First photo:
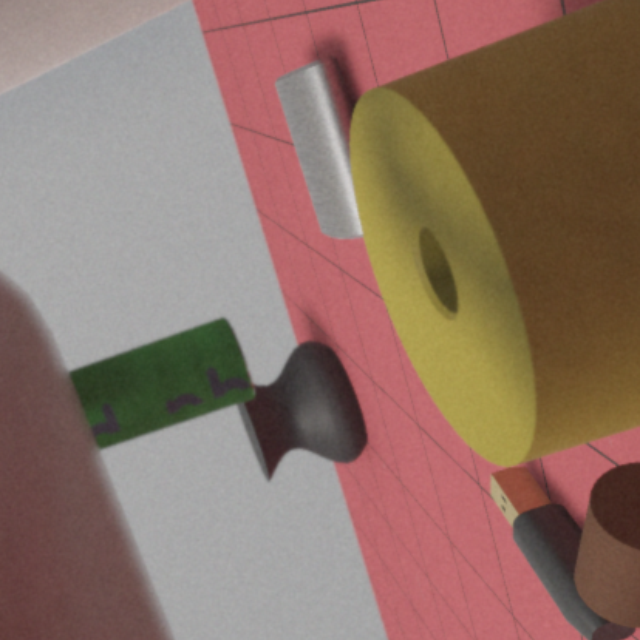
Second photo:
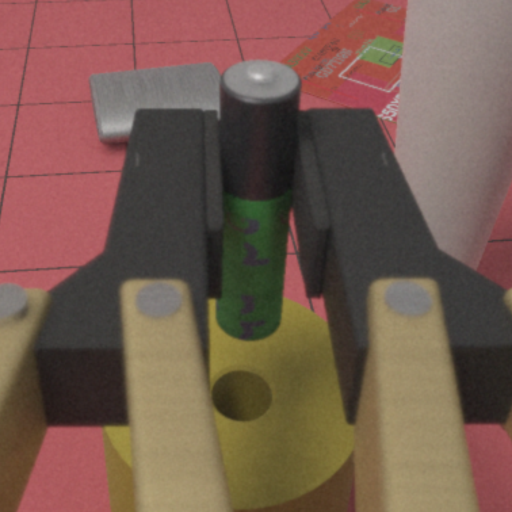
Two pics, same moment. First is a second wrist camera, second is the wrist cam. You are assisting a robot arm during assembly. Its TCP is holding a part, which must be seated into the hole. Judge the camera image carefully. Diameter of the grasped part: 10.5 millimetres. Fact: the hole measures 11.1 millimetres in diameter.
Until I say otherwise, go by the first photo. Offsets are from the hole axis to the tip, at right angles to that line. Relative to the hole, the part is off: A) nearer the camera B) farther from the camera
A

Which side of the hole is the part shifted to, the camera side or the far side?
The camera side, 4.4 mm.
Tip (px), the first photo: (240, 356)
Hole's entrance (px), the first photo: (433, 271)
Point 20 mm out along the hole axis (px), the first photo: (271, 328)
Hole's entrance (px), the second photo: (241, 392)
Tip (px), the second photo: (248, 317)
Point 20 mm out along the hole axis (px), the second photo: (245, 316)
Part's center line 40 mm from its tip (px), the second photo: (259, 104)
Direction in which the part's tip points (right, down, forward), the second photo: [0.00, 0.83, 0.56]
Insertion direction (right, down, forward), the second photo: [0.00, 0.83, 0.56]
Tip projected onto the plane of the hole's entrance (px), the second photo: (242, 415)
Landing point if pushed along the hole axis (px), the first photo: (451, 284)
